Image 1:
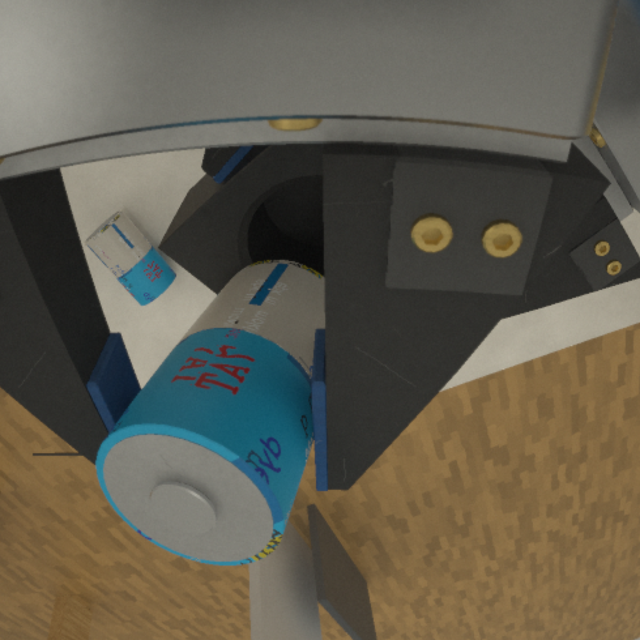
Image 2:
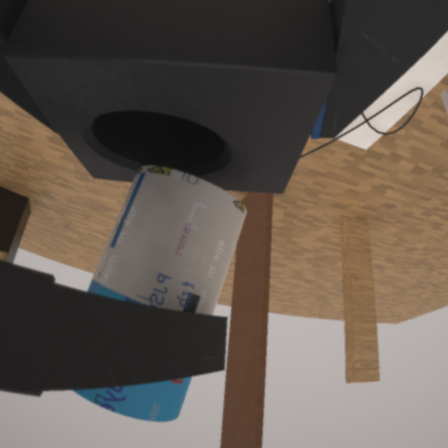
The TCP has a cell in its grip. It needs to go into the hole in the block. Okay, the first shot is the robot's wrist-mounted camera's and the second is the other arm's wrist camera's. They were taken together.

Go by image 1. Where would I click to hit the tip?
(283, 320)

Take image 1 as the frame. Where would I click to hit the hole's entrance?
(319, 249)

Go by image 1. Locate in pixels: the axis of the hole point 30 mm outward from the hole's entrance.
(311, 334)

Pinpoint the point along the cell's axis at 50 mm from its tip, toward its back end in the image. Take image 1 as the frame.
(208, 458)

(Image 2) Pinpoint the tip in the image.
(191, 192)

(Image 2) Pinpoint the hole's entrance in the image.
(156, 149)

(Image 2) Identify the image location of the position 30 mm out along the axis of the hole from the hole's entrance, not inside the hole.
(140, 271)

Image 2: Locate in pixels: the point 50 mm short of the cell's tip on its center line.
(130, 359)

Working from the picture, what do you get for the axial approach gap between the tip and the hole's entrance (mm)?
4.6 mm

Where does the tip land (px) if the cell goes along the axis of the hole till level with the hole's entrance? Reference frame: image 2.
(193, 177)

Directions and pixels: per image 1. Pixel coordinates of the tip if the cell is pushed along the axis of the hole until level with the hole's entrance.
(284, 309)

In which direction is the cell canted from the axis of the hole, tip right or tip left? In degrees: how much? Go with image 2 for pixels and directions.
right, 15°

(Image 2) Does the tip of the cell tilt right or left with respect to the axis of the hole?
right

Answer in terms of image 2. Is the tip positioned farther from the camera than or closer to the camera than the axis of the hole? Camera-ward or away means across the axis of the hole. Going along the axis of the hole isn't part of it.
farther

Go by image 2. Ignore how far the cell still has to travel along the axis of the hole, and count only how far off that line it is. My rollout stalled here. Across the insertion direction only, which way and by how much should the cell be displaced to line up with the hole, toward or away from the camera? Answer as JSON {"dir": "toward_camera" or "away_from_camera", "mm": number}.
{"dir": "toward_camera", "mm": 17.0}

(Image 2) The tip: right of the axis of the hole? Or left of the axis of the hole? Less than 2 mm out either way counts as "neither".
right

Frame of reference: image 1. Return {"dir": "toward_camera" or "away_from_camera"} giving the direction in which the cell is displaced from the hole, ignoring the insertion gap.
{"dir": "away_from_camera"}

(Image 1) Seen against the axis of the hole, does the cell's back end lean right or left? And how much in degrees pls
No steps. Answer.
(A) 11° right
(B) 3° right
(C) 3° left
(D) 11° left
D

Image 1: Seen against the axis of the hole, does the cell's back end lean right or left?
left
